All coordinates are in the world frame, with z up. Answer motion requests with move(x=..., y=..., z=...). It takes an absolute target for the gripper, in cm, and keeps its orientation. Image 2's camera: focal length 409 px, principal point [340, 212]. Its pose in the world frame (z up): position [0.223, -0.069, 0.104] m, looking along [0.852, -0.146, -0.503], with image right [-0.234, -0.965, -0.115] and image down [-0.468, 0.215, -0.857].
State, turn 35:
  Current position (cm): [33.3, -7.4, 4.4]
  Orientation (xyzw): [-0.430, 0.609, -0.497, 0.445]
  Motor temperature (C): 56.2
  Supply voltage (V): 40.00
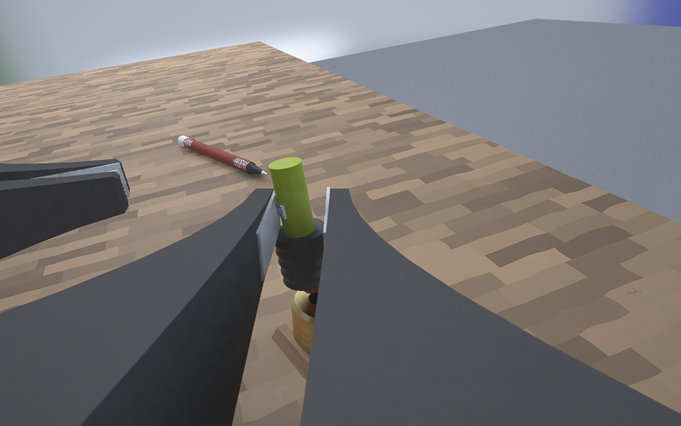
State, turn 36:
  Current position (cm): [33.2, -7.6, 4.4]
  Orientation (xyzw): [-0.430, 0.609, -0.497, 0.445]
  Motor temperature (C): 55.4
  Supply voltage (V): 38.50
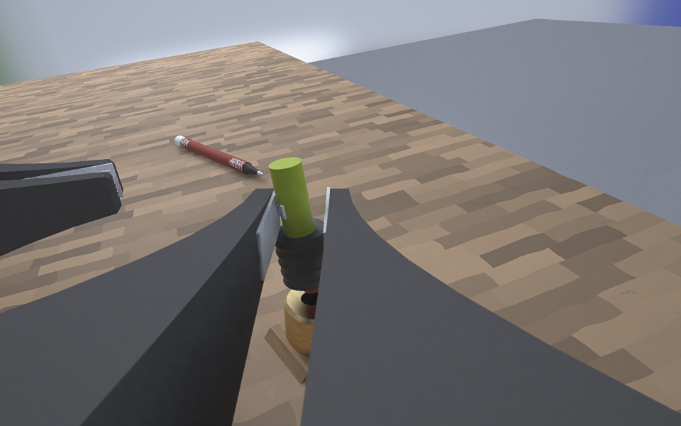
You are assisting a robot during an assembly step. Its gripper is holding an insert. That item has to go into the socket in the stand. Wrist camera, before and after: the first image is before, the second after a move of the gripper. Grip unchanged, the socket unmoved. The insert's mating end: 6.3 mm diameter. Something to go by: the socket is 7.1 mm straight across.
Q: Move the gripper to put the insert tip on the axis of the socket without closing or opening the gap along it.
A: move(x=33.0, y=-7.5, z=4.4)
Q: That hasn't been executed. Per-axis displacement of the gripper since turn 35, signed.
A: [-0.1, -0.2, 0.0]
